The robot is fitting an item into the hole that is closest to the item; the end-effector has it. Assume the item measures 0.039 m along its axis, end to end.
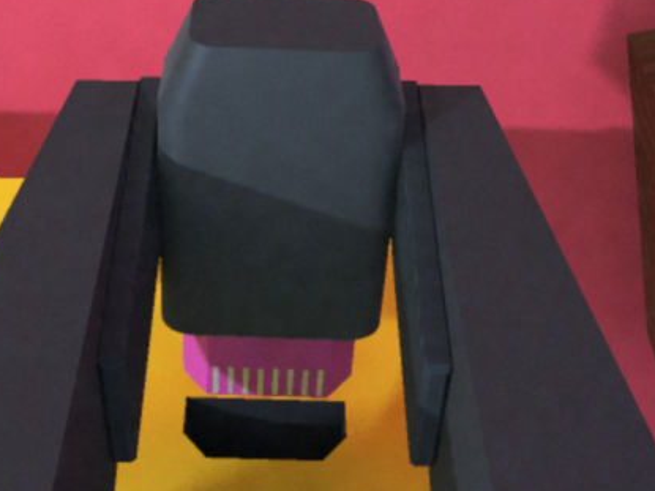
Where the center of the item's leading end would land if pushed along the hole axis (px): [265, 429]
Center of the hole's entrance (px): [265, 428]

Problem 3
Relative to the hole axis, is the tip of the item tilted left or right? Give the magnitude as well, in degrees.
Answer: 0 deg

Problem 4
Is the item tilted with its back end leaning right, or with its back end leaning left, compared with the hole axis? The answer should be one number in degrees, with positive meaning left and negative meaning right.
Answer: 0

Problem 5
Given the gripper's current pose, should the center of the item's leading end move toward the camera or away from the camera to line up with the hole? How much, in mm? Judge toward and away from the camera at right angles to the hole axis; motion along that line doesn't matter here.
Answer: 0.2 mm away
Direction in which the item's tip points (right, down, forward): [-0.04, 0.83, 0.56]
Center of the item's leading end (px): [267, 368]

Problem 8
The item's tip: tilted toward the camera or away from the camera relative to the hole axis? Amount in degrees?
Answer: 0 deg

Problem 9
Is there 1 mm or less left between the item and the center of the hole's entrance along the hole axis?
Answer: No
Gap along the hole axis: 8.9 mm
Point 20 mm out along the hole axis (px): [271, 283]
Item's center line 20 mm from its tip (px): [275, 210]
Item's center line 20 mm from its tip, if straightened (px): [274, 210]
